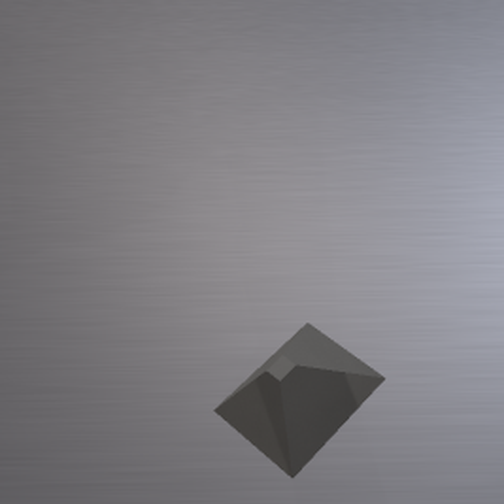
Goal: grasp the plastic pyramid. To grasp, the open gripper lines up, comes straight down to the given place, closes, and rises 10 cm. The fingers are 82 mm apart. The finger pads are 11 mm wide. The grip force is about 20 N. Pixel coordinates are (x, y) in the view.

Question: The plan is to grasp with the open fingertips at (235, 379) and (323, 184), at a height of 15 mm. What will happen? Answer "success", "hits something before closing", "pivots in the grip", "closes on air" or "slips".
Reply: closes on air
